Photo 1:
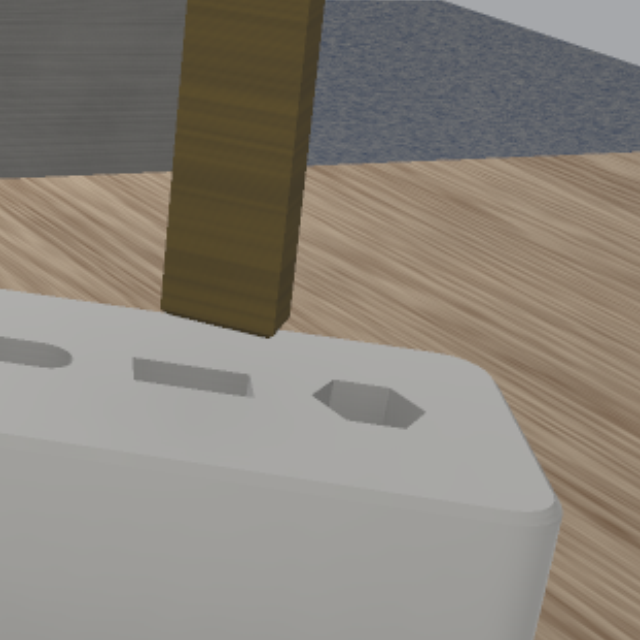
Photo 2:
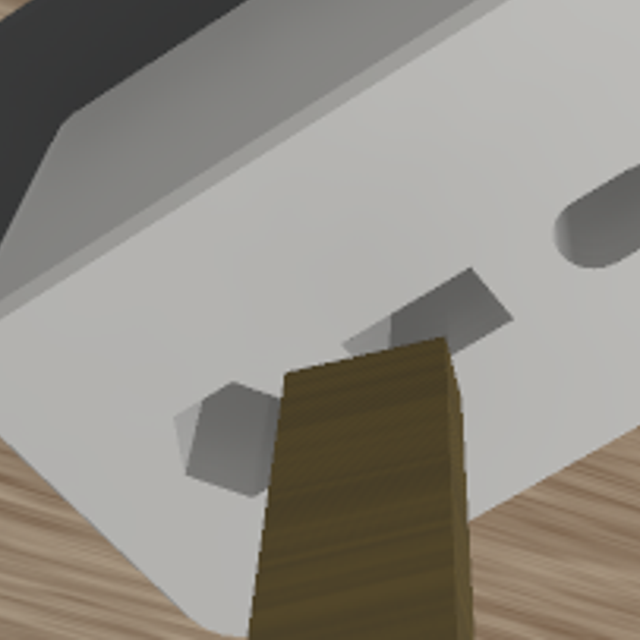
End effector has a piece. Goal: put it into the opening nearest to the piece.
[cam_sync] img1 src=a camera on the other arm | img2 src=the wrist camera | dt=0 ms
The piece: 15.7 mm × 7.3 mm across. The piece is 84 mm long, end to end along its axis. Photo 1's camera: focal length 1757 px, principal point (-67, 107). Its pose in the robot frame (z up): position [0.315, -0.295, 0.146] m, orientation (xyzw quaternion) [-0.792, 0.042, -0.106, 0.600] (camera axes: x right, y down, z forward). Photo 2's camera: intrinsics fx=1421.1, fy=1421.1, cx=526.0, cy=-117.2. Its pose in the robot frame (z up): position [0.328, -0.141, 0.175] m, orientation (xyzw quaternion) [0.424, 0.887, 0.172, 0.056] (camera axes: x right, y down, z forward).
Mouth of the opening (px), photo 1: (192, 377)
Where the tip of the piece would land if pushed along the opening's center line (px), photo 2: (379, 307)
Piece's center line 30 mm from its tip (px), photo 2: (364, 616)
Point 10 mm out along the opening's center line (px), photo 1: (203, 310)
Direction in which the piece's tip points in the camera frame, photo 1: [-0.04, 0.95, 0.31]
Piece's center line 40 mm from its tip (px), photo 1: (252, 31)
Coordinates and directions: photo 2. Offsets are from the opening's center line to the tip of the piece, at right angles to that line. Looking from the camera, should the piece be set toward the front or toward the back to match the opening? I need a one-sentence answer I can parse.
It should be set toward the back.
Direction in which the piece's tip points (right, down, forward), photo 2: [-0.08, -0.27, 0.96]
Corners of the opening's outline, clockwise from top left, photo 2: (340, 343), (470, 266), (514, 319), (386, 394)
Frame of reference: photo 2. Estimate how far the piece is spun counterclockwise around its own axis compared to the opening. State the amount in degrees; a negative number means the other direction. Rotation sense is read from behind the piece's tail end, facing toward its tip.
-22
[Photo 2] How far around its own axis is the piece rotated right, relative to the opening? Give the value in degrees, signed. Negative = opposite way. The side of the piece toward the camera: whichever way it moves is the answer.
22
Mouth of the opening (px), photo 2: (427, 331)
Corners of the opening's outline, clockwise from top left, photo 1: (132, 357), (249, 374), (254, 398), (133, 380)
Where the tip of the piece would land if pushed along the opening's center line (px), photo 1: (211, 395)
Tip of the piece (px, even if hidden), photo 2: (374, 380)
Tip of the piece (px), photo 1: (224, 319)
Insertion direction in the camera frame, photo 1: [-0.12, 0.96, 0.26]
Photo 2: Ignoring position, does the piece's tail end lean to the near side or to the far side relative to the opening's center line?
Near side
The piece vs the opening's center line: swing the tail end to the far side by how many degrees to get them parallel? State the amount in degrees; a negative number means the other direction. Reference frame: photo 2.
5
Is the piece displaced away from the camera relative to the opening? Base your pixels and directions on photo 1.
No
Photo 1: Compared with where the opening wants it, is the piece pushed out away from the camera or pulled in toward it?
Pulled in
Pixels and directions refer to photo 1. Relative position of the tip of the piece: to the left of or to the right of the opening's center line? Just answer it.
Right
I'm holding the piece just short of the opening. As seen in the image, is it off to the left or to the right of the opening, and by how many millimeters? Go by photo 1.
To the right, 2.9 mm
